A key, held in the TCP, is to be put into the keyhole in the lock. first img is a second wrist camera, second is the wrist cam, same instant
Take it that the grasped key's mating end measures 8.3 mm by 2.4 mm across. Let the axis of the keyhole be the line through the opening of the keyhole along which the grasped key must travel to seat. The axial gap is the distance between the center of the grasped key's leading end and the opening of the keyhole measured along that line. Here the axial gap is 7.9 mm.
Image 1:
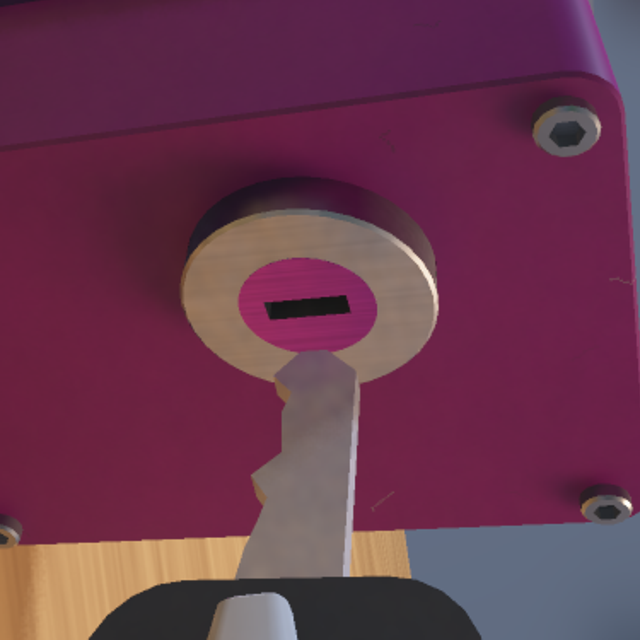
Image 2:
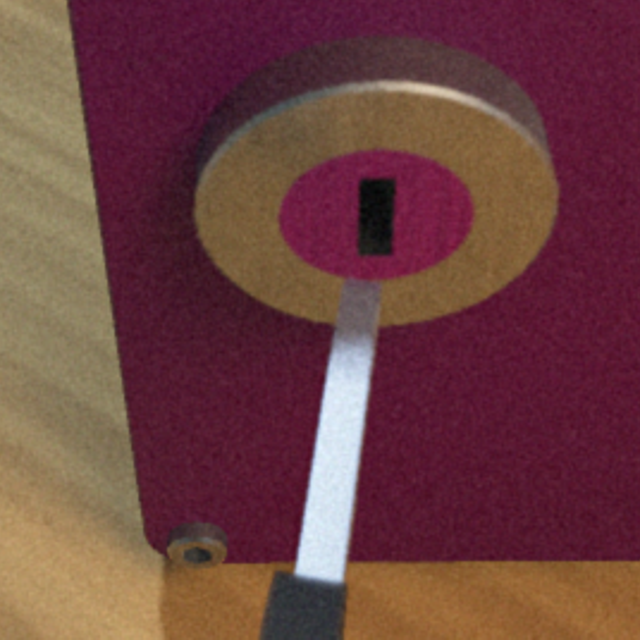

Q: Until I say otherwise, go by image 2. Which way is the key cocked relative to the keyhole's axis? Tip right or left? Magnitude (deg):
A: 10° right
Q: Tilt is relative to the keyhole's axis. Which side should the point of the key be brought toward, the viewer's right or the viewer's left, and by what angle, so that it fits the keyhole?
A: The viewer's left, 10°
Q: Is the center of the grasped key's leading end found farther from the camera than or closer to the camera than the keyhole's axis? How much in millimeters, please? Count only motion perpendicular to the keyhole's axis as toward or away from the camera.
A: 1.8 mm closer
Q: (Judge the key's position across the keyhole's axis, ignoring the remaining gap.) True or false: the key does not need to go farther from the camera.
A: False
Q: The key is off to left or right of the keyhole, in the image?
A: Left
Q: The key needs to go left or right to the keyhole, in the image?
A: Right
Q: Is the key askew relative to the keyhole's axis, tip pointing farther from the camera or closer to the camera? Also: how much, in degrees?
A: 1° farther
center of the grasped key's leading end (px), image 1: (316, 360)
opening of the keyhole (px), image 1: (307, 307)
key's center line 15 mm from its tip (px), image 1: (300, 490)
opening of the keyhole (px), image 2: (376, 217)
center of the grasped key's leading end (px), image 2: (363, 292)
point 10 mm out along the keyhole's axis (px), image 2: (386, 333)
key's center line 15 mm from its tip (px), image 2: (333, 499)
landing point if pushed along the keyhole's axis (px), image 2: (356, 202)
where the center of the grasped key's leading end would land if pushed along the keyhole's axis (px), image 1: (320, 296)
